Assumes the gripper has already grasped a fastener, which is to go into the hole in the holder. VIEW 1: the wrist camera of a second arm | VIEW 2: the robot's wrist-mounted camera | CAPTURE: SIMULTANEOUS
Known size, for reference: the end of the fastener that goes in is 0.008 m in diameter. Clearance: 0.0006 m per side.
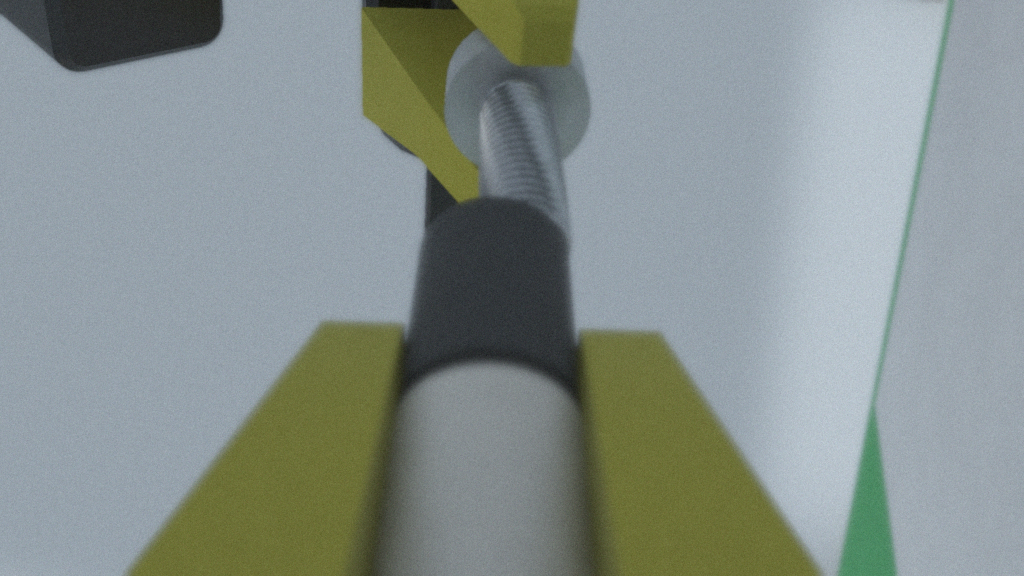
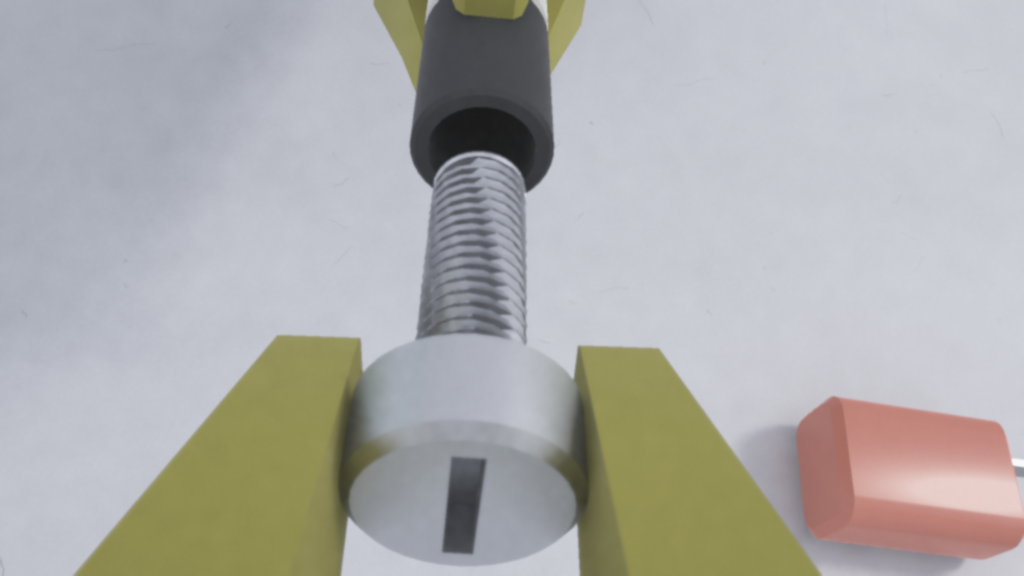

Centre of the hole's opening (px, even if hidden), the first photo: (494, 257)
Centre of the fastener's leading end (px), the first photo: (526, 249)
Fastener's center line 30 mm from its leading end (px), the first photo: (516, 88)
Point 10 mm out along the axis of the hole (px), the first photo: (496, 192)
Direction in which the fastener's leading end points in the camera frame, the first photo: [0.02, 0.62, -0.79]
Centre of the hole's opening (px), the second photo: (481, 152)
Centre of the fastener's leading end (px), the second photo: (479, 186)
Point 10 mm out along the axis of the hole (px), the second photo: (478, 232)
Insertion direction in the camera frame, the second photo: [0.00, -0.71, 0.70]
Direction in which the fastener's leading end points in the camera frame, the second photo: [0.01, -0.69, 0.72]
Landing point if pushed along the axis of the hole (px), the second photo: (479, 176)
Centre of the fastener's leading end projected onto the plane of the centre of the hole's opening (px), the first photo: (526, 258)

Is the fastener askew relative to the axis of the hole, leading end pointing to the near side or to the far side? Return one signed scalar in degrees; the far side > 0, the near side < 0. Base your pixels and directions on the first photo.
1

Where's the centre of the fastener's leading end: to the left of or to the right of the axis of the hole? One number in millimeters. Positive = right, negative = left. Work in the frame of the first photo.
2.6

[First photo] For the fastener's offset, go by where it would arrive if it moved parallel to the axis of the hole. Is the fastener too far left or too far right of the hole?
right

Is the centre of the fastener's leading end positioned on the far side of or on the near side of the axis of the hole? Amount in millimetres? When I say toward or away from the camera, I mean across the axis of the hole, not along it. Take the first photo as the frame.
Far side, 0.1 mm
